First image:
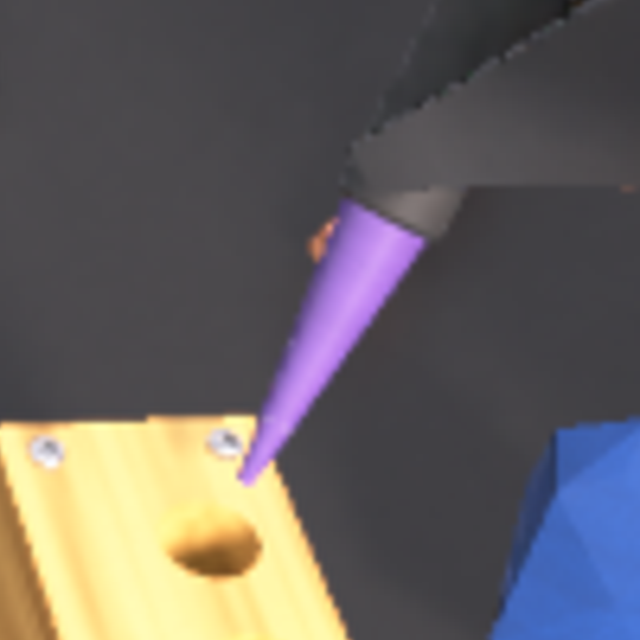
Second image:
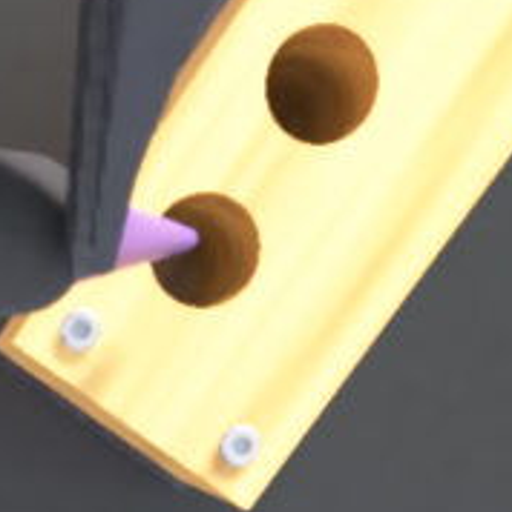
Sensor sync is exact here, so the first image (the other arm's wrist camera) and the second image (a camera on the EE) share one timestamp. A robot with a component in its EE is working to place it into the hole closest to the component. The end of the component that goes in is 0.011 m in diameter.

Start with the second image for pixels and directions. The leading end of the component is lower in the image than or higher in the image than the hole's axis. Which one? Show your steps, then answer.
Leading end at (187, 239), hole at (204, 250)
Gap along the axis ≈ 7.8 mm
Pushed straight in, it lands at (175, 244)
Its miss has a component of 5.6 px toward the top of the picture
Scale that way ≈ 9.13 px/mm
Offset = 5.6 / 9.13 = 0.6 mm
=> Higher

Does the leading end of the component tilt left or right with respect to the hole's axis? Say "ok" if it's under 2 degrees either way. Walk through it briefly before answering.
Leading end at (187, 239)
30 mm back along its center line: (57, 235)
If it were straight, that would be at (251, 211)
The difference has a component of 184.9 px left
At about 11.14 px/mm, that's 184.9 / 11.14 = 16.6 mm
Its tail end leans asin(16.6 / 30) = 34° that way, so its leading end points right
=> Right

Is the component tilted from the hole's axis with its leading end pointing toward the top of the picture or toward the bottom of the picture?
Up

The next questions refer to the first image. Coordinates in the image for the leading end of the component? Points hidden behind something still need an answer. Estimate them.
(243, 482)

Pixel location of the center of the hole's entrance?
(208, 539)

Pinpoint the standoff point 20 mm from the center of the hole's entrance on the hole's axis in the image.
(243, 417)

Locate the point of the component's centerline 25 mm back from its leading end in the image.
(343, 297)

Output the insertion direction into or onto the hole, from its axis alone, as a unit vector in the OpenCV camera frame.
[-0.16, 0.77, 0.62]

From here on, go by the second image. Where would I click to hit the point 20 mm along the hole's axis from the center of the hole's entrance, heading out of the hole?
(244, 235)

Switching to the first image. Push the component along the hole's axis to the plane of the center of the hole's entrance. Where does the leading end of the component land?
(230, 529)

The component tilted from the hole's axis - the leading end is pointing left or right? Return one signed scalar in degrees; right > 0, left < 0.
-12

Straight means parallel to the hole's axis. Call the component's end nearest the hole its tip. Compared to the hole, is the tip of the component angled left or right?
Left.
